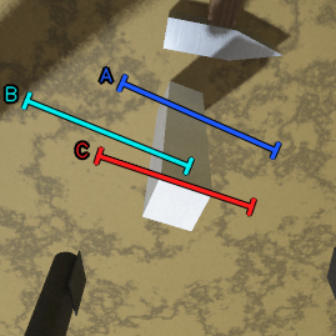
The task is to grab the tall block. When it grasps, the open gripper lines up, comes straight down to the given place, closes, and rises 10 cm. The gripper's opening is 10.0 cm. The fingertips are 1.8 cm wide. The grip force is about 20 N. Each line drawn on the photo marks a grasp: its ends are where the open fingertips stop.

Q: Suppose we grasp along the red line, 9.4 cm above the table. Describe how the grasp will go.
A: It's held firmly, and lifts cleanly.
